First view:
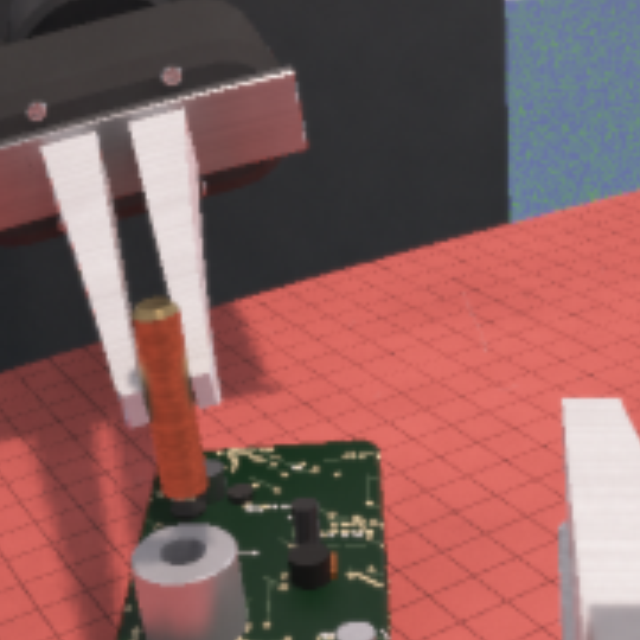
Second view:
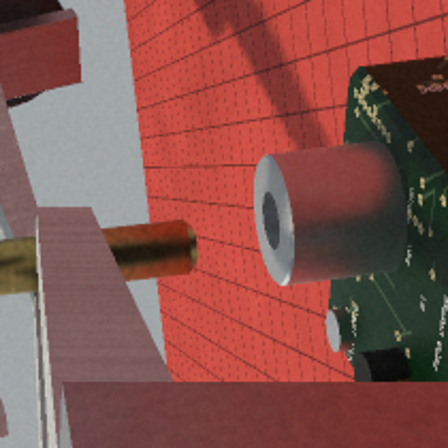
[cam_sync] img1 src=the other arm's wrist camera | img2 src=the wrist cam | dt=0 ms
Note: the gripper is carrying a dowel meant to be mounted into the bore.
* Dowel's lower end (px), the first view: (186, 492)
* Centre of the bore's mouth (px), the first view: (183, 551)
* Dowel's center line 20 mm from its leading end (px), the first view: (167, 386)
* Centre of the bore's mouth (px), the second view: (271, 220)
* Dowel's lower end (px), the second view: (193, 245)
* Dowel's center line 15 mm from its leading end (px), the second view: (89, 257)
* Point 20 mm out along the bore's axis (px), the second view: (131, 238)
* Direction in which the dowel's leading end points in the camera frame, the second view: [0.99, -0.11, 0.02]
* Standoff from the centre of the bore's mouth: 11 mm
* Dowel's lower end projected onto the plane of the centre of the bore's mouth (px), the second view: (271, 235)
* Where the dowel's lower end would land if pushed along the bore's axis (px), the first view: (195, 548)
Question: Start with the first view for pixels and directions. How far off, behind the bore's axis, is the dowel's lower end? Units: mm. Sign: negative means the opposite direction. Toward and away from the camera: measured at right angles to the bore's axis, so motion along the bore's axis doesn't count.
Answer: 0
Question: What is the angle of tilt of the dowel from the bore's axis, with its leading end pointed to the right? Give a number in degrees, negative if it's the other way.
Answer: +1.1
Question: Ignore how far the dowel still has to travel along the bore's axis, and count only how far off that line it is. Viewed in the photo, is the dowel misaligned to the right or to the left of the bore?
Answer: Right
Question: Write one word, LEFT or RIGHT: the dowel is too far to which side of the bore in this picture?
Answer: RIGHT
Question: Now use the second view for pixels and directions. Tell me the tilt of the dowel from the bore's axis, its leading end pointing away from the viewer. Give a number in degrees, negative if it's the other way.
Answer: +0.7
